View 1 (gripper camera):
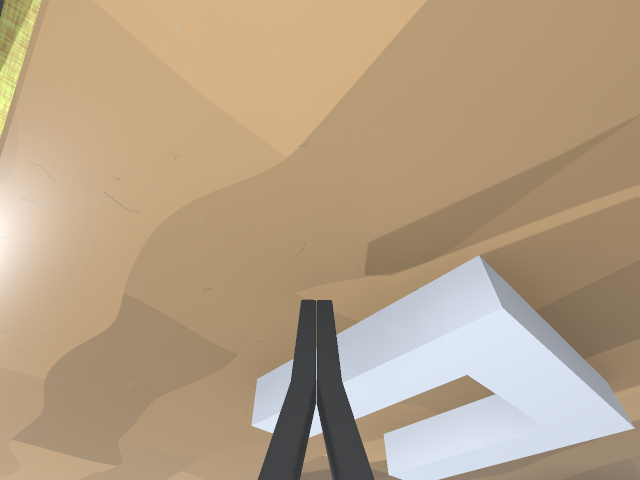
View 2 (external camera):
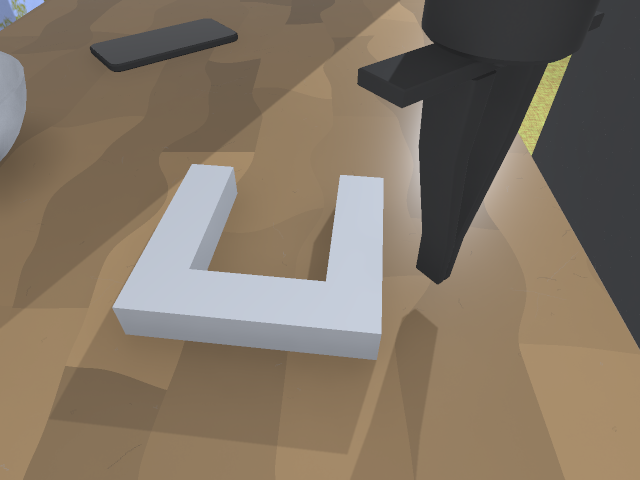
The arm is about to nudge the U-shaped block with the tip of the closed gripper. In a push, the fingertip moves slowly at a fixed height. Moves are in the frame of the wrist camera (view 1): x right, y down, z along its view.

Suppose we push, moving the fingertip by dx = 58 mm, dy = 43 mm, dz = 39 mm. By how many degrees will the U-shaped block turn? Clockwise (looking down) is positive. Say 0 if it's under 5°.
0

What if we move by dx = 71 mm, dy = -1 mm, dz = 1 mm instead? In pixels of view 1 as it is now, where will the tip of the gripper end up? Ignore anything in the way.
(514, 310)
